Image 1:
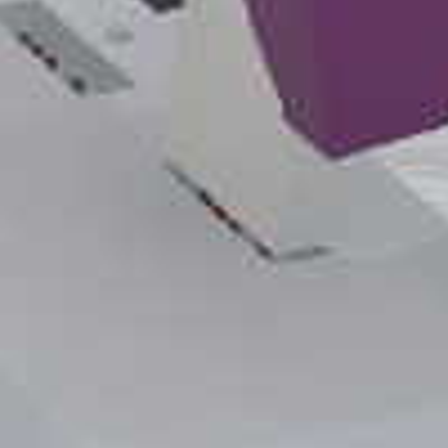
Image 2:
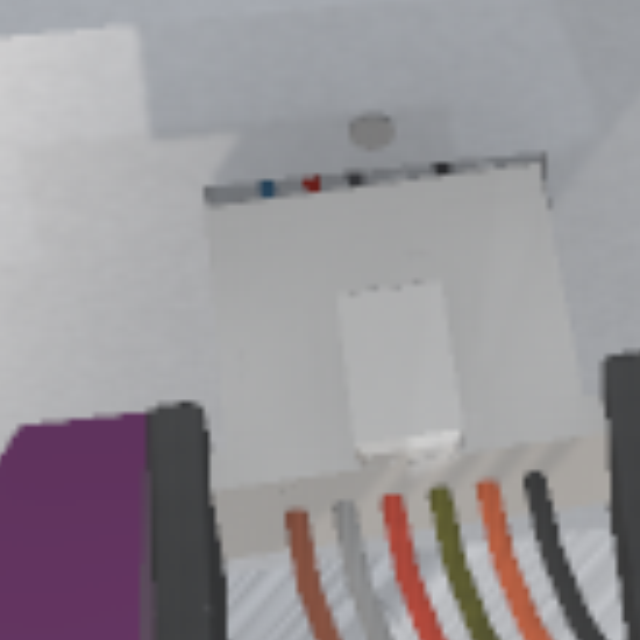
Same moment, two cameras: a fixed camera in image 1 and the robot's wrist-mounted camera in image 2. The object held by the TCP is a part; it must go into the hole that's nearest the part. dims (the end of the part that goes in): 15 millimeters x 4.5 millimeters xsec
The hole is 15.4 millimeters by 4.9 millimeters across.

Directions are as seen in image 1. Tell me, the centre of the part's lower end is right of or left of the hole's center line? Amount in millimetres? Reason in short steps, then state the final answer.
Leading end at (243, 201), hole at (243, 207)
Gap along the axis ≈ 0.4 mm
Pushed straight in, it lands at (242, 206)
Its miss has a component of 0.9 px left
Scale that way ≈ 14.08 px/mm
Offset = 0.9 / 14.08 = 0.1 mm
Answer: left, 0.1 mm
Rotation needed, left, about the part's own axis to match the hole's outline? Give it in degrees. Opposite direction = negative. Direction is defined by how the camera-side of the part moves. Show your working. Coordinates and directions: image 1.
Across its leading end, its midline runs from (216, 206) to (270, 195)
Matched to the hole, that would run from (216, 206) to (270, 195)
So it's rolled about 0°
Answer: 0
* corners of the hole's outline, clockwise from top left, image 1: (158, 163), (215, 152), (331, 252), (272, 264)
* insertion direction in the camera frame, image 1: [-0.04, 0.93, 0.38]
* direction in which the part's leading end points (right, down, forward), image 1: [-0.06, 0.91, 0.41]
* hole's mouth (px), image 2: (379, 205)
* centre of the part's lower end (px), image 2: (376, 212)
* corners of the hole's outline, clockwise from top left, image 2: (202, 187), (546, 152), (549, 222), (214, 257)
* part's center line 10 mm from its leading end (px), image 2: (400, 386)
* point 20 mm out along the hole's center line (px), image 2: (410, 573)
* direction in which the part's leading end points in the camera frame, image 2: [-0.20, -0.69, 0.69]
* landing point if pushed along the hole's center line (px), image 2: (376, 205)
